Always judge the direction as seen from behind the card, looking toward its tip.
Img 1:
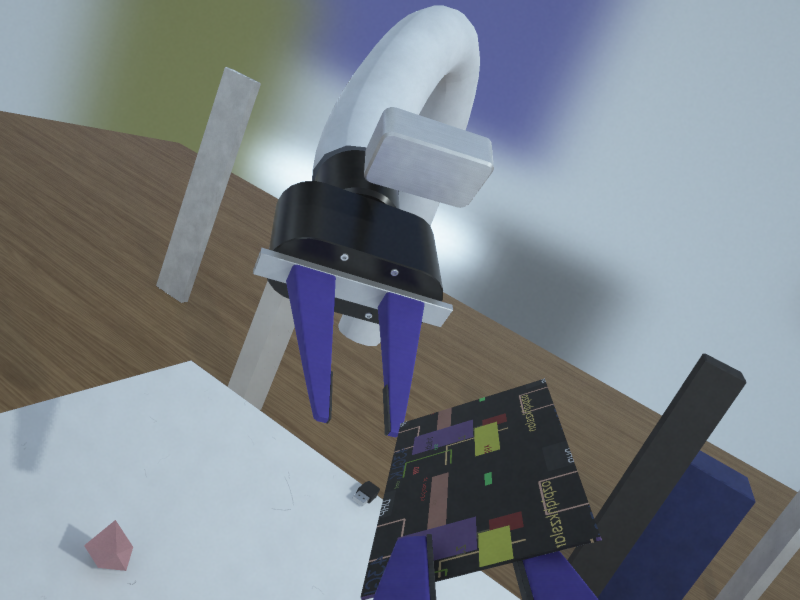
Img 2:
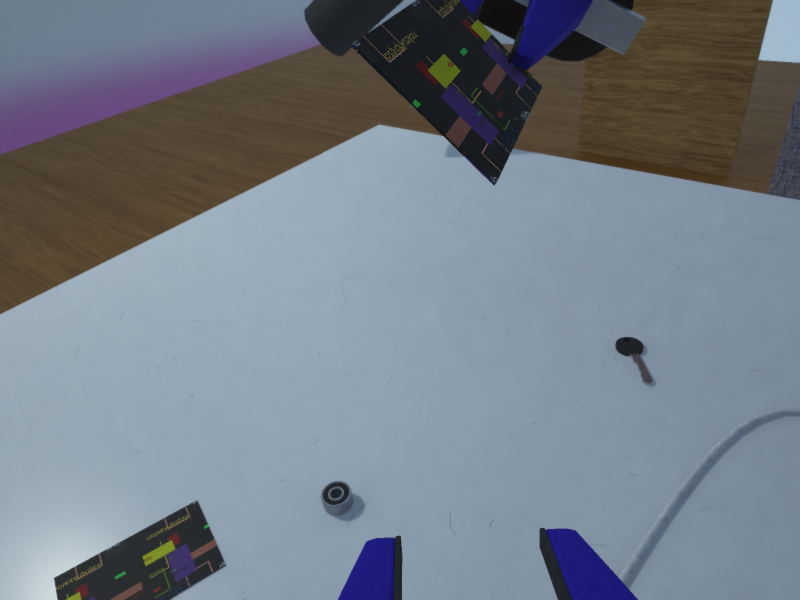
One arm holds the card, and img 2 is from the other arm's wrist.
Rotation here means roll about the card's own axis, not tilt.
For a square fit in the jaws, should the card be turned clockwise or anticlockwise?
Clockwise
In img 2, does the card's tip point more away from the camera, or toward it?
Toward
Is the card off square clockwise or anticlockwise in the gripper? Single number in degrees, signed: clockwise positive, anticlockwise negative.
-17
